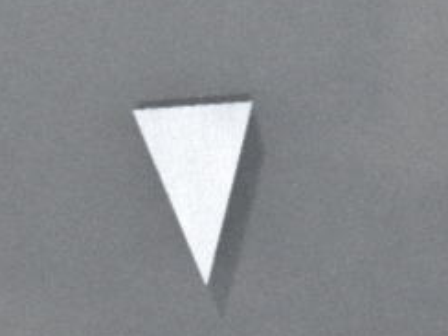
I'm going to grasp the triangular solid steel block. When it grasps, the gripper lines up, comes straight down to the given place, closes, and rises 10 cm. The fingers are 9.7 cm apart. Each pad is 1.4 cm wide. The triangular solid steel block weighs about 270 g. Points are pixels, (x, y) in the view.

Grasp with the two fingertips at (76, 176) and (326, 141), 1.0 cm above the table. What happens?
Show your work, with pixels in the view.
Way in: clear.
The fingers overlap it by 1.4 cm from their tips.
Width at the pads: 3.2 cm
Once gripped, the pads press on it about 20° from head-on.
Weight: about 270 g
Center of mass: (198, 159), 0.1 cm horizontally from the middle of where it's gripped
The pads can hold that.
Answer: It's held firmly, and lifts cleanly.
